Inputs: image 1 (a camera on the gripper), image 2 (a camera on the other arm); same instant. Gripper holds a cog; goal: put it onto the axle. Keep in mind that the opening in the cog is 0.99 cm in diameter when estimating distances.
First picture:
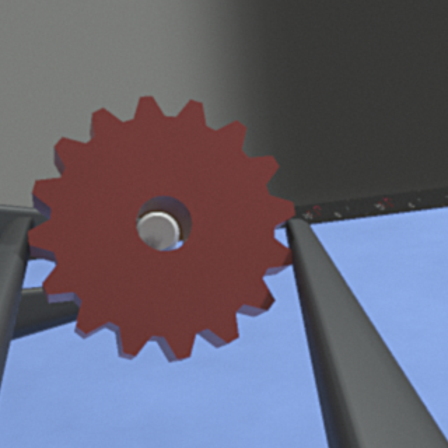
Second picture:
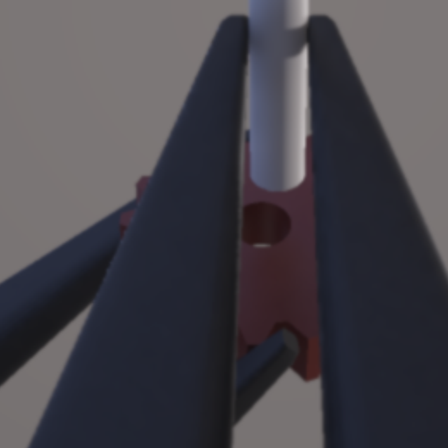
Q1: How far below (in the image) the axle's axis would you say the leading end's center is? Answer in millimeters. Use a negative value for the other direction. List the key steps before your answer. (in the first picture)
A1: Leading end at x=157, y=235, axle at x=157, y=232
Gap along the axis ≈ 9.5 mm
Pushed straight on, it lands at x=157, y=245
Its miss has a component of 12.4 px down in the image
Scale that way ≈ 4.94 px/mm
Offset = 12.4 / 4.94 = 2.5 mm
So: 2.5
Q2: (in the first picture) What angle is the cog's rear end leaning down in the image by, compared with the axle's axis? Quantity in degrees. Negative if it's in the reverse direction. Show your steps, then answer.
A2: Leading end at x=157, y=235
10 mm back along its center line: x=163, y=223
If it were straight, that would be at x=157, y=223
The difference has a component of 0.2 px down in the image
At about 5.56 px/mm, that's 0.2 / 5.56 = 0.0 mm
Its rear end leans asin(0.0 / 10) = 0° that way
So: 0
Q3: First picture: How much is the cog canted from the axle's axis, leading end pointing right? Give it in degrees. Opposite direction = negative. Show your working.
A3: Leading end at x=157, y=235
10 mm back along its center line: x=163, y=223
If it were straight, that would be at x=157, y=223
The difference has a component of 6.8 px right
At about 5.7 px/mm, that's 6.8 / 5.7 = 1.2 mm
Its rear end leans asin(1.2 / 10) = 7° that way, so its leading end points left
So: -7
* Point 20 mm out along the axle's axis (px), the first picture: x=157, y=209
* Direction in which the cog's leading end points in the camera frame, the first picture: [-0.12, 0.22, 0.97]
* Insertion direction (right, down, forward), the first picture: [0.00, 0.22, 0.98]
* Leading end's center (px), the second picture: x=261, y=223
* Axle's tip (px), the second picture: x=277, y=177
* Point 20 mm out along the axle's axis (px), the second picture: x=276, y=270
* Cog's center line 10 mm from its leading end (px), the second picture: x=261, y=263
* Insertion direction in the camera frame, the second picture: [0.01, -0.88, -0.48]
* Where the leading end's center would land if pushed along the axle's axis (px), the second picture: x=261, y=178
